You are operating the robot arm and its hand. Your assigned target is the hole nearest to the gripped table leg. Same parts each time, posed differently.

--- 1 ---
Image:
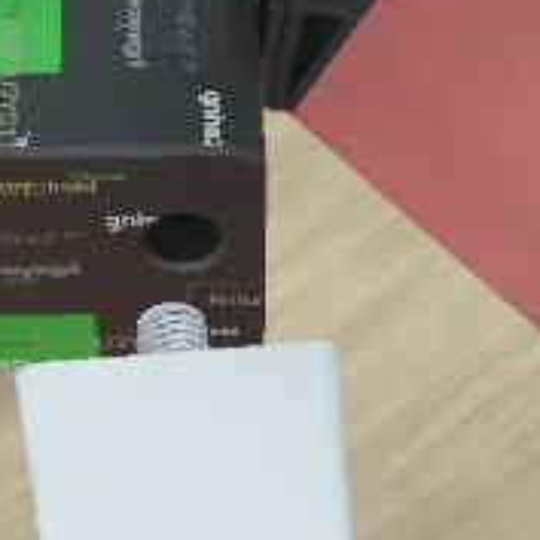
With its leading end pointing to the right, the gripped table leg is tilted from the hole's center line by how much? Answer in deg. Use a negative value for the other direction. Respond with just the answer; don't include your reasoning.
-4
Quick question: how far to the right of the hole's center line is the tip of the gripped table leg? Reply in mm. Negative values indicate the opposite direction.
-1.6
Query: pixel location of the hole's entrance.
x=182, y=243
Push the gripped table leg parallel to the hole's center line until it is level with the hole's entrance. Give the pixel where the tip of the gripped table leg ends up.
x=169, y=254
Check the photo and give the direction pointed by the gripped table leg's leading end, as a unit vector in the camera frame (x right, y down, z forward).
[-0.14, -0.90, 0.42]

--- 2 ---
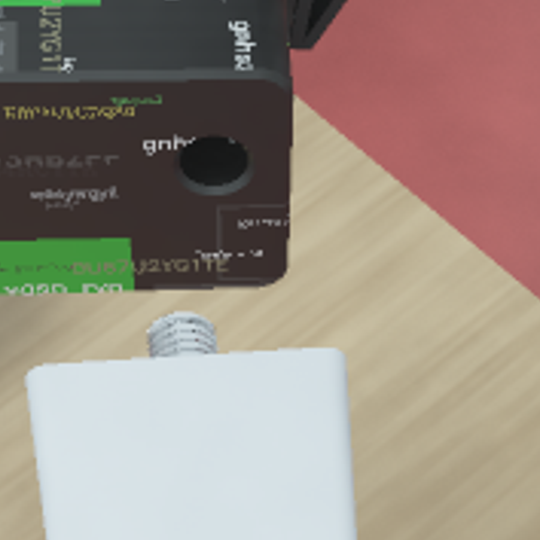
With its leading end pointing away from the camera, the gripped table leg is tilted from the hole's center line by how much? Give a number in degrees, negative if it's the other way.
2
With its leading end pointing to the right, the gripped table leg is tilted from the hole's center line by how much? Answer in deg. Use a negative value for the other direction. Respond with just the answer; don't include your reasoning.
-2
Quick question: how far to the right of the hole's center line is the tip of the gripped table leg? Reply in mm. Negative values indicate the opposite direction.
-4.9
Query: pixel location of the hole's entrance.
x=214, y=166
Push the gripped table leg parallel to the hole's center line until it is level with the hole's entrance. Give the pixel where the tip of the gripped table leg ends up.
x=173, y=158
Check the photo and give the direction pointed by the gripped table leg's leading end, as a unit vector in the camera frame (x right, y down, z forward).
[-0.13, -0.88, 0.45]
